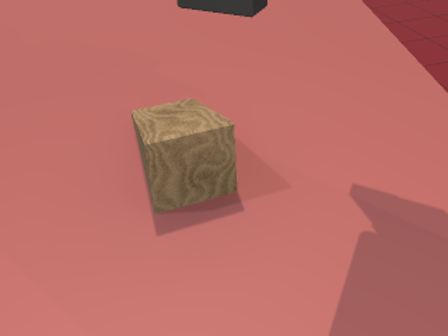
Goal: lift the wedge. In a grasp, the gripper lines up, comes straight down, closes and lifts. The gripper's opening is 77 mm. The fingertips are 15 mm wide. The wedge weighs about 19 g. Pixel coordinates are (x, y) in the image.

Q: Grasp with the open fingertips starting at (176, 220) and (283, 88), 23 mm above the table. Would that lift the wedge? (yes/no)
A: no
